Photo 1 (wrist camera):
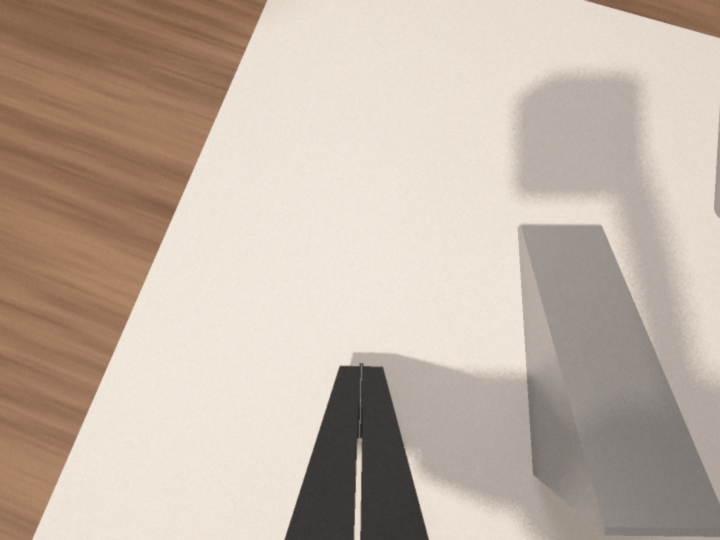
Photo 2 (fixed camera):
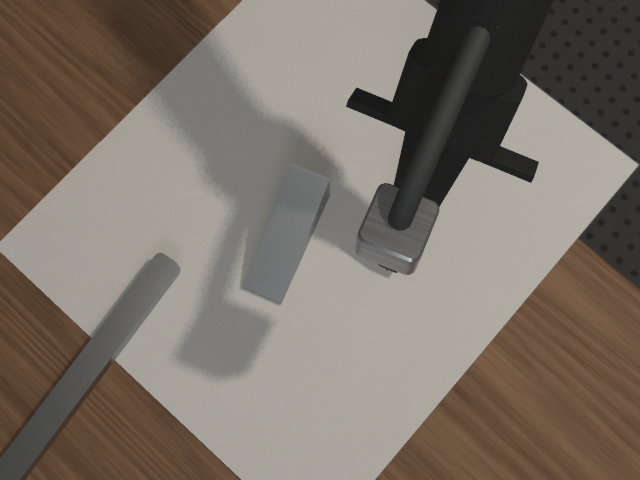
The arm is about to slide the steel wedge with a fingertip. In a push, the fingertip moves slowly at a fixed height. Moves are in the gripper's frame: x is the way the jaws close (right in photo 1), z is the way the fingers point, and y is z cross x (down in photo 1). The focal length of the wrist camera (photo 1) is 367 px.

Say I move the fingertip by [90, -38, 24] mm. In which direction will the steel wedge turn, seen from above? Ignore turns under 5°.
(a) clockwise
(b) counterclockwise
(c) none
a
